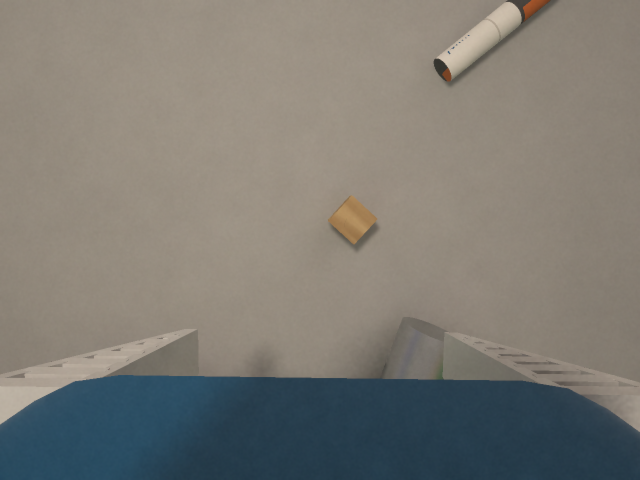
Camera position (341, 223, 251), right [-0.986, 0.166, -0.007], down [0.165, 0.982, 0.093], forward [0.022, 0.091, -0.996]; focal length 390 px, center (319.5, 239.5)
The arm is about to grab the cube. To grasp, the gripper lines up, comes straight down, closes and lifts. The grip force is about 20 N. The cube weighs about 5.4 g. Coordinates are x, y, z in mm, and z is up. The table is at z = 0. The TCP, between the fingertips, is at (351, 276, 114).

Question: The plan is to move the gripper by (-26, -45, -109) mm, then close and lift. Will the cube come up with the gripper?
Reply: Yes.

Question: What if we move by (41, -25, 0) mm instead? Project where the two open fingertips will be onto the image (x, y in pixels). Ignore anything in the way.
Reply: (72, 302) and (319, 305)

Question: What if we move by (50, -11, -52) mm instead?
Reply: (127, 305) and (306, 308)

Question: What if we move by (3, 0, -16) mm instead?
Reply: (202, 337) and (422, 340)

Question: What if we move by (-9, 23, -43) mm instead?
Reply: (254, 359) and (440, 362)

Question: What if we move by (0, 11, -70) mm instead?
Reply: (242, 321) and (406, 323)

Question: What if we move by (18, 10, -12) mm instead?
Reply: (169, 369) and (393, 372)

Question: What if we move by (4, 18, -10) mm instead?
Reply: (205, 385) and (431, 388)
